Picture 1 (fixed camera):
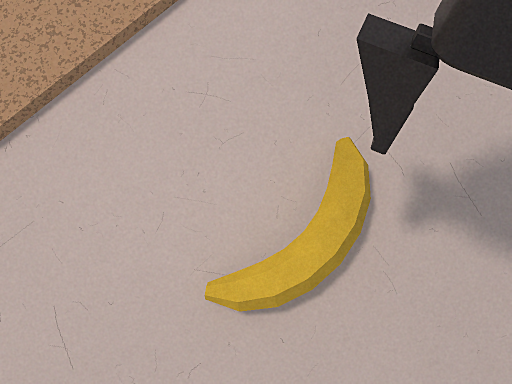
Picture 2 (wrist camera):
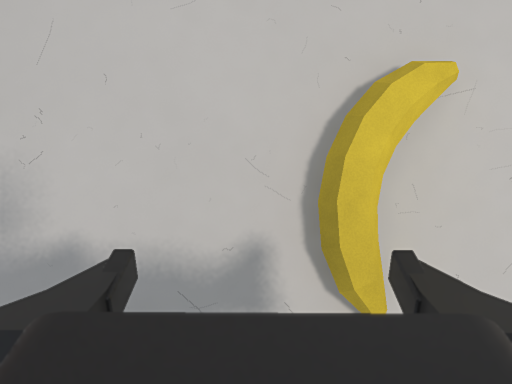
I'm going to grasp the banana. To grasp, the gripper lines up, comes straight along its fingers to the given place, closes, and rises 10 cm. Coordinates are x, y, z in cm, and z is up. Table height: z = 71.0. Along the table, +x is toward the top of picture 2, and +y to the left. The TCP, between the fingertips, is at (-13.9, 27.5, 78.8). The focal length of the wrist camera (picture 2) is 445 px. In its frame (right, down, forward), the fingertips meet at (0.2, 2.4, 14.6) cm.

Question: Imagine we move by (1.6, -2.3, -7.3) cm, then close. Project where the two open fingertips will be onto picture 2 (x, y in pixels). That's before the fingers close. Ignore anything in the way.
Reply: (225, 222) and (393, 223)

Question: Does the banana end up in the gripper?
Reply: Yes.
